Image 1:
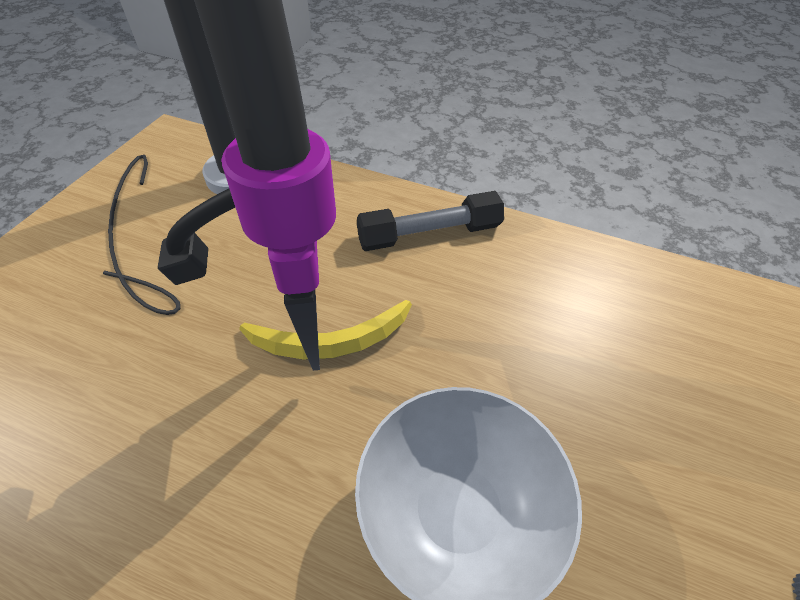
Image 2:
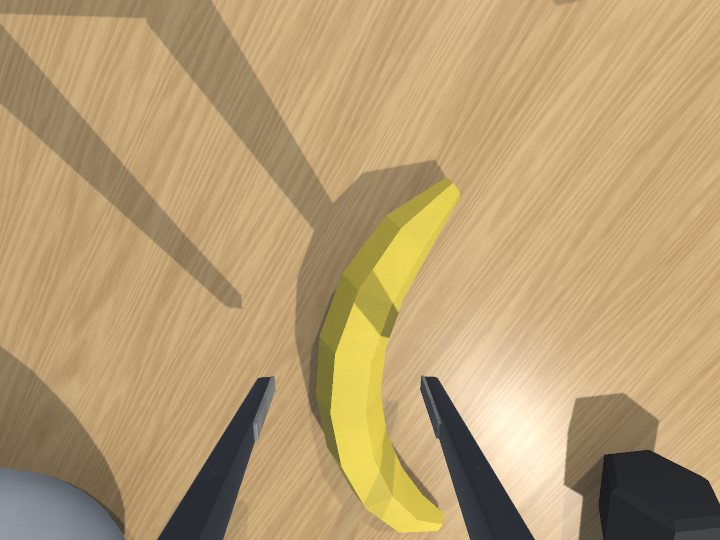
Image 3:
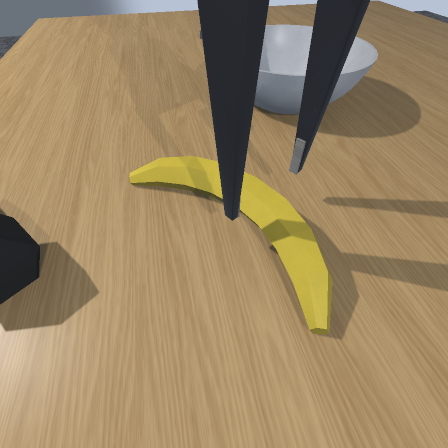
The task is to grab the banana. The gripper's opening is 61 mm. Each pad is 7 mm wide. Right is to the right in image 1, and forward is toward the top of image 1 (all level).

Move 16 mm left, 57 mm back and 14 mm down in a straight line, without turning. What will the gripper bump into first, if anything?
The banana
